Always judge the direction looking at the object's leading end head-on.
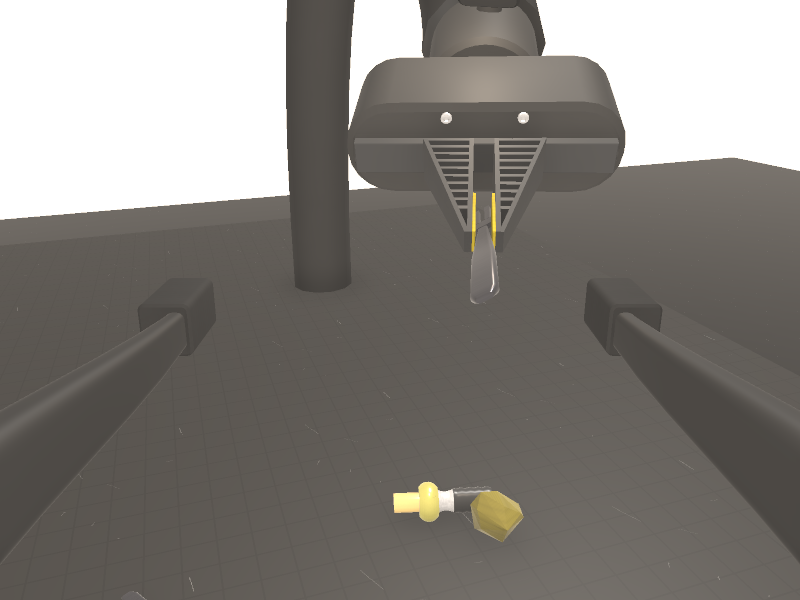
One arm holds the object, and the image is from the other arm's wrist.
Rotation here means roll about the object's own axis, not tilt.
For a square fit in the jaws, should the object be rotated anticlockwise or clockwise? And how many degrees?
29° clockwise
